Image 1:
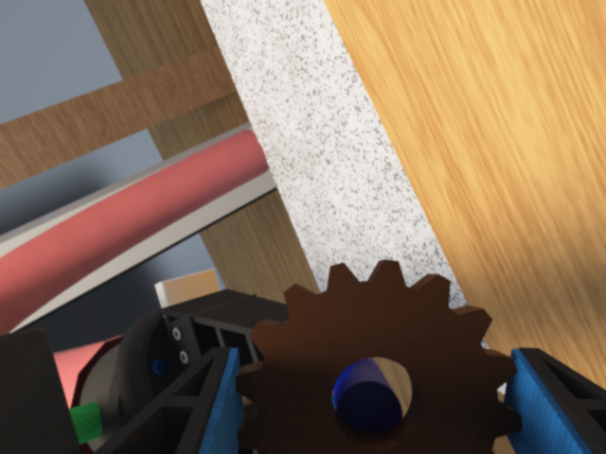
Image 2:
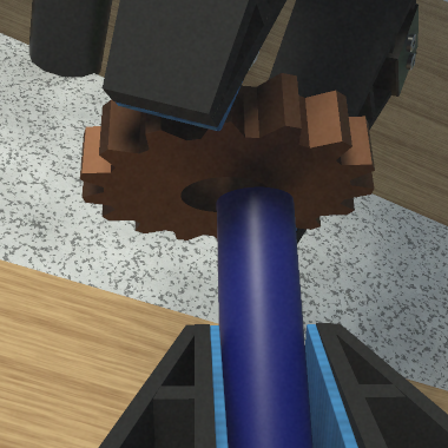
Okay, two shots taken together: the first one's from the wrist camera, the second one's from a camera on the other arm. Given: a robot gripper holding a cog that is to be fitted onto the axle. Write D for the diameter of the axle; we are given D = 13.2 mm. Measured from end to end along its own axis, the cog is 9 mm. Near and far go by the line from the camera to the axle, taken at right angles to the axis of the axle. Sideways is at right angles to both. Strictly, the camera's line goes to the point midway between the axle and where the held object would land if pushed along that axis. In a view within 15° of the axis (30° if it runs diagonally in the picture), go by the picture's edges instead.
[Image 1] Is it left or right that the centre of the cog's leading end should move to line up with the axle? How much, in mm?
2.0 mm left
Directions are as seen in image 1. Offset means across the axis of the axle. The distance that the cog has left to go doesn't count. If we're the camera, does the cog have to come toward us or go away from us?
away from us
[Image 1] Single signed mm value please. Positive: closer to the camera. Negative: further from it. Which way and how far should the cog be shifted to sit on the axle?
-4.8
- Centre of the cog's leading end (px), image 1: (371, 390)
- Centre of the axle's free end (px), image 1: (369, 414)
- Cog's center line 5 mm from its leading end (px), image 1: (373, 397)
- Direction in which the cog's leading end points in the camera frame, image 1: [0.04, 0.10, 0.99]
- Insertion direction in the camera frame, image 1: [0.04, 0.10, 0.99]
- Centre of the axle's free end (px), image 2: (254, 202)
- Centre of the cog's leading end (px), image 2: (225, 195)
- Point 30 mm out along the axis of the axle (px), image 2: (247, 58)
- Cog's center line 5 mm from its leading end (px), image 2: (224, 170)
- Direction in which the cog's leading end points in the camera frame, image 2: [0.00, 0.91, -0.40]
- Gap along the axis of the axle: 2.1 mm
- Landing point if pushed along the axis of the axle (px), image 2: (225, 206)
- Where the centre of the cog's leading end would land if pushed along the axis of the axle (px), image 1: (369, 387)
